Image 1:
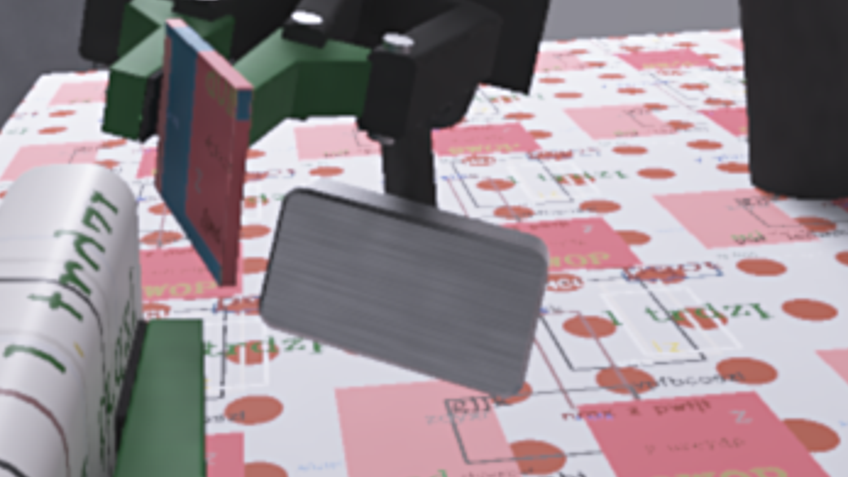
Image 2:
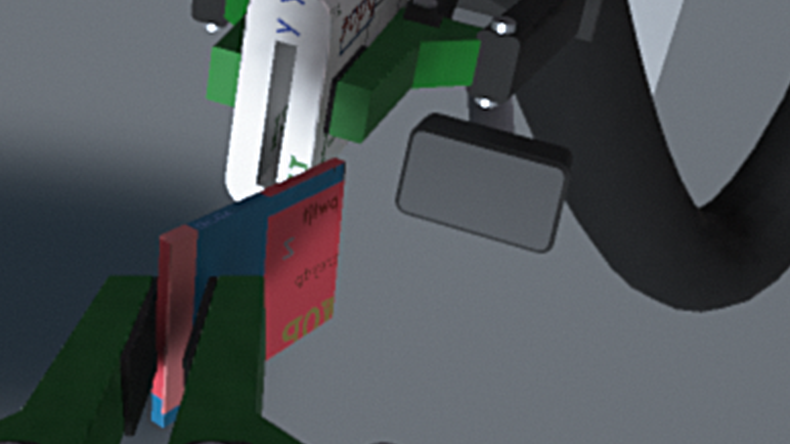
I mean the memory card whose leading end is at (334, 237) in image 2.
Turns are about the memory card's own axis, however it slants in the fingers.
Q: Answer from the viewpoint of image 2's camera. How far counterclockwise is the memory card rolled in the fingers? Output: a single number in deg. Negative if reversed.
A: -6.3
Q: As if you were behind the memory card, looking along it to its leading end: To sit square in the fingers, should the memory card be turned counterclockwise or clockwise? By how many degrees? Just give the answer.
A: Counterclockwise, 6.3 degrees
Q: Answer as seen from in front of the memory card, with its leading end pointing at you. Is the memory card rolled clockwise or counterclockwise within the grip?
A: Counterclockwise
